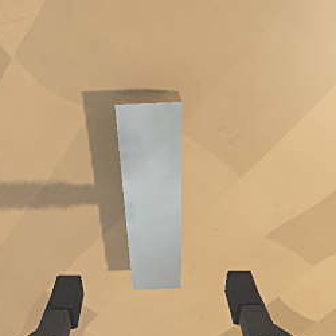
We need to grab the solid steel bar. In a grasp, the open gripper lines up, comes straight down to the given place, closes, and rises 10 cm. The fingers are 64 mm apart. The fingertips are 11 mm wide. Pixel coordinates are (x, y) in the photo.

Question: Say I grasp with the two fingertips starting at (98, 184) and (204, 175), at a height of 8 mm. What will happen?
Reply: It's held firmly, and lifts cleanly.
